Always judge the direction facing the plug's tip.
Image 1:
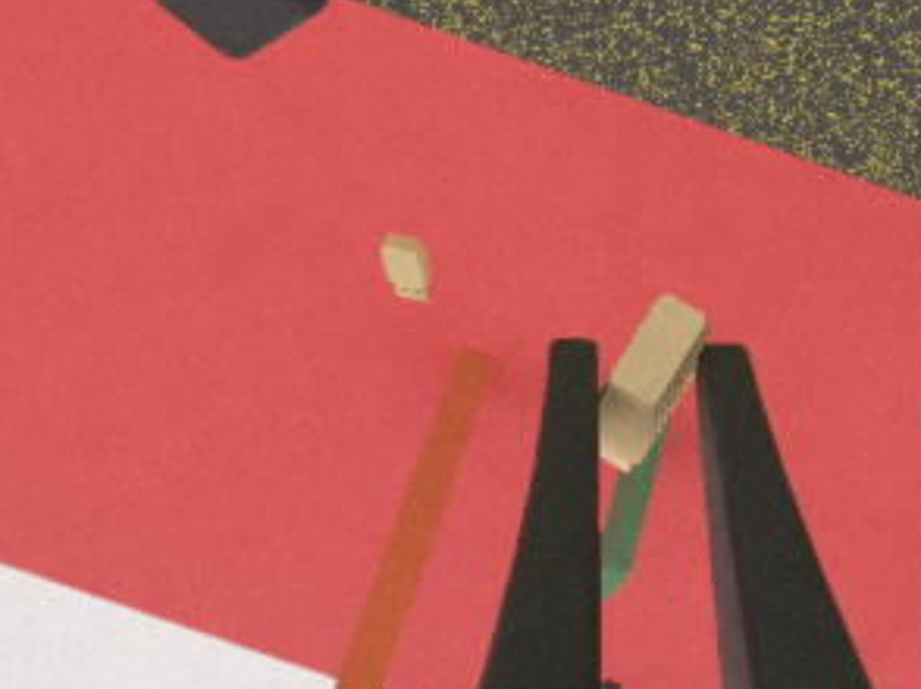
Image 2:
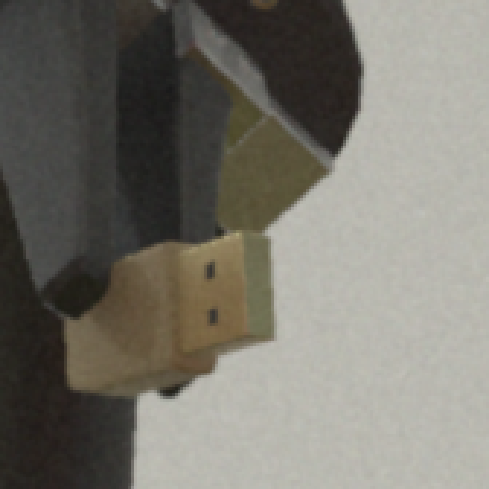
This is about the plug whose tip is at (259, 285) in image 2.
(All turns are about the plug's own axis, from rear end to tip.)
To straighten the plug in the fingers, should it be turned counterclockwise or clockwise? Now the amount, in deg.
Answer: 30° clockwise
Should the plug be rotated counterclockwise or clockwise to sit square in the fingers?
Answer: Clockwise
